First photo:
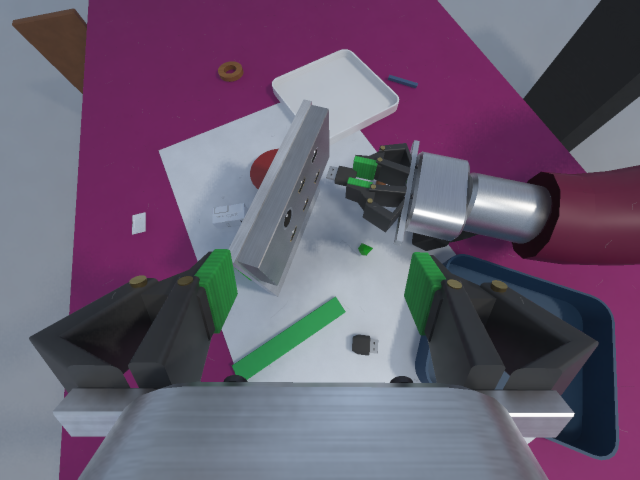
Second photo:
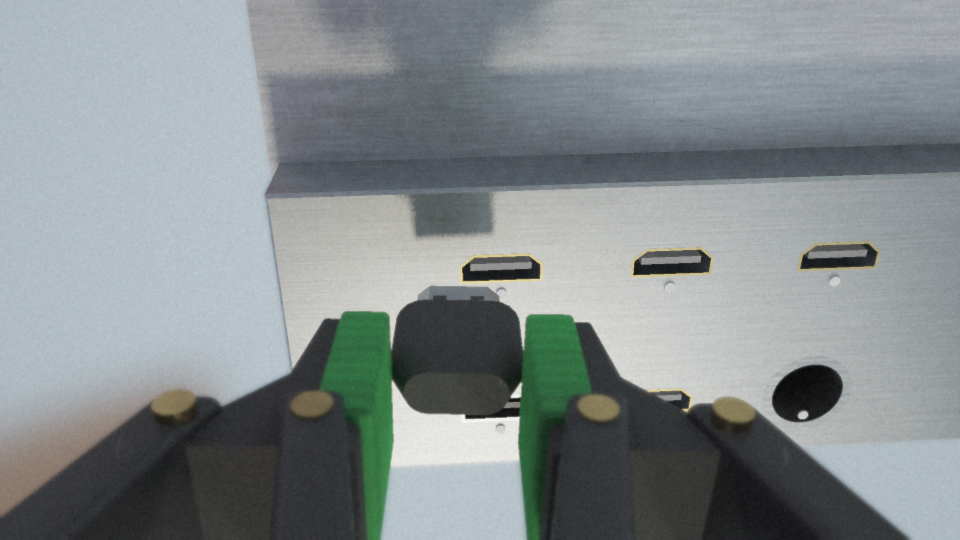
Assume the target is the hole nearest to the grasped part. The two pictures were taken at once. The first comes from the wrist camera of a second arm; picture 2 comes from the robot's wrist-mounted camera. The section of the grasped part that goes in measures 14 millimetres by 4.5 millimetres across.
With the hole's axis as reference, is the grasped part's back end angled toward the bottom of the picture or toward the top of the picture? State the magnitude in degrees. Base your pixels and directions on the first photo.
2.3° up
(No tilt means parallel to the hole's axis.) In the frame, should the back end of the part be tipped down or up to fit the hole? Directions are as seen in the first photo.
down
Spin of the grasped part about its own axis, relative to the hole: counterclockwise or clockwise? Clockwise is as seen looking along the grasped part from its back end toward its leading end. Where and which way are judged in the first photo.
clockwise
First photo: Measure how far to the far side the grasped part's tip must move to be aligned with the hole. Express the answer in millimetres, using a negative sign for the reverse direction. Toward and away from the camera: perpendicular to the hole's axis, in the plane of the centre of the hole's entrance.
-4.1
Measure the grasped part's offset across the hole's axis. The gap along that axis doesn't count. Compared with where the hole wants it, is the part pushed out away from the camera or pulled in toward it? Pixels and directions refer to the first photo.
Pushed out
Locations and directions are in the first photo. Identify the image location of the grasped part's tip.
(328, 172)
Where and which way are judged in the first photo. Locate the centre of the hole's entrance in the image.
(316, 177)
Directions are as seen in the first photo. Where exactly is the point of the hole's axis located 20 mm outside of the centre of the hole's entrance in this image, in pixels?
(336, 182)
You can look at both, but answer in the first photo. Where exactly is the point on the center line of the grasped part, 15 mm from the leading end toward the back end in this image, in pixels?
(342, 175)
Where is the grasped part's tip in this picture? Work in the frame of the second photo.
(458, 296)
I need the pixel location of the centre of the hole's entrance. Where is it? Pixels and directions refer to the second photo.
(501, 268)
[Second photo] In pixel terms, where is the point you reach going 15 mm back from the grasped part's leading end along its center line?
(457, 344)
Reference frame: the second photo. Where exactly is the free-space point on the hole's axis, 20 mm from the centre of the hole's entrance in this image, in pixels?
(512, 326)
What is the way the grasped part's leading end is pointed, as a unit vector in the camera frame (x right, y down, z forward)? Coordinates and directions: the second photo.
[-0.01, -0.46, 0.89]
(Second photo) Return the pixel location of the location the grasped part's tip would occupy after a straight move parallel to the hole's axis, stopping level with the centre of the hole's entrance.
(456, 273)
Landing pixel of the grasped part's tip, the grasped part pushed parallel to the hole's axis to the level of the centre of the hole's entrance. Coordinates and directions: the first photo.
(319, 170)
